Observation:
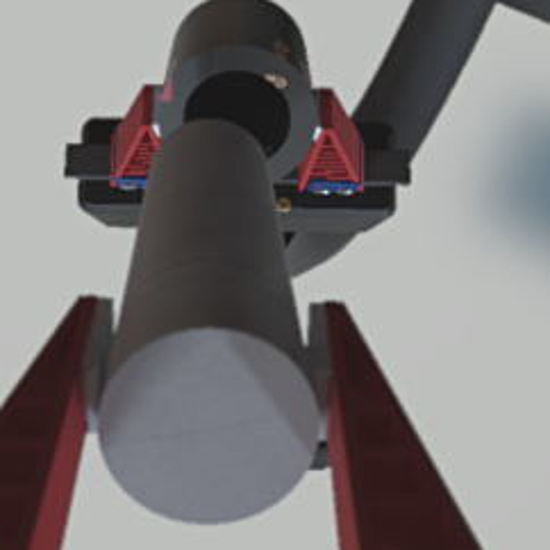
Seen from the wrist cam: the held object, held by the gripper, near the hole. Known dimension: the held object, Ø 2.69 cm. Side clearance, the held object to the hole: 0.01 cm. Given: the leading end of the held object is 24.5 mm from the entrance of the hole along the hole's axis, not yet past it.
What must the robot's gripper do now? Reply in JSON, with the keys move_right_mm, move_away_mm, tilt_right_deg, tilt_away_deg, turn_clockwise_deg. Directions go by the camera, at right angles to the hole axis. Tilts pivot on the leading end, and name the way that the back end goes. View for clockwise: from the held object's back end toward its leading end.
{"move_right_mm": 5.8, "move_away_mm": -2.6, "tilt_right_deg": -2, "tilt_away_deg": 10, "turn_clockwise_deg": 0}
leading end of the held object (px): (209, 176)
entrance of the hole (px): (237, 120)
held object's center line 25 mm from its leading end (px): (209, 217)
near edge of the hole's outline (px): (240, 70)
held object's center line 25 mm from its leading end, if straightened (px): (204, 237)
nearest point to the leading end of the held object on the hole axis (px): (235, 167)
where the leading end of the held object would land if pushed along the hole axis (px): (213, 128)
